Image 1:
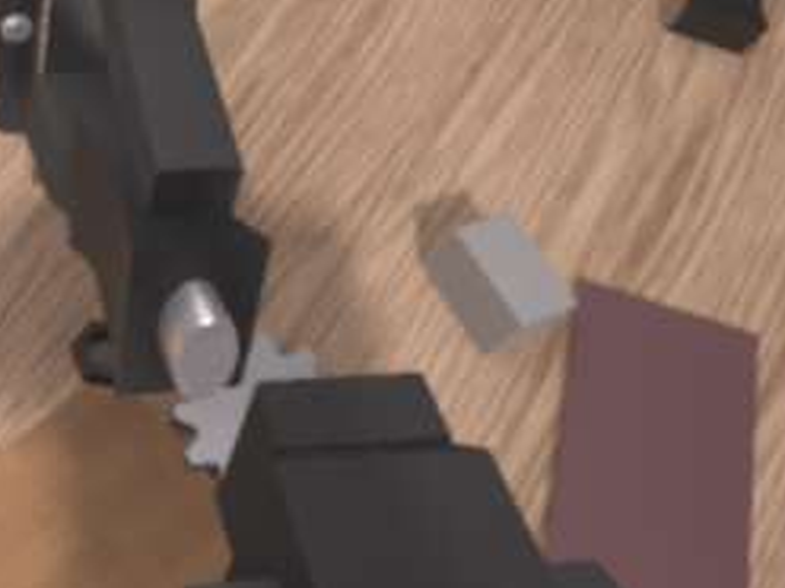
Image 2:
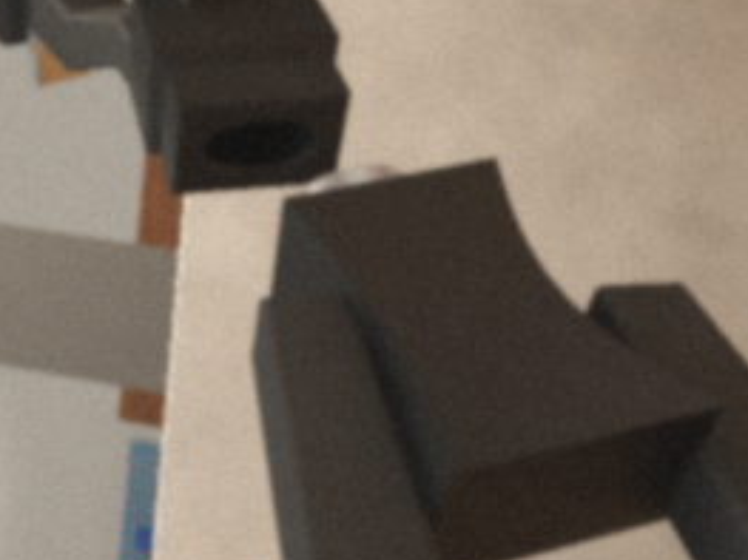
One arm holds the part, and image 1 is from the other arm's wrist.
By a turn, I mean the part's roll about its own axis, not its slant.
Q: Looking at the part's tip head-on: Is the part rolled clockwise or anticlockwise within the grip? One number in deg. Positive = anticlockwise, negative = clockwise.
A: 0
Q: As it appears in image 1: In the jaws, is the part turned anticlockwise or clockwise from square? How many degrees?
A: 0°
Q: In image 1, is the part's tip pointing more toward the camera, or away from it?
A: Toward
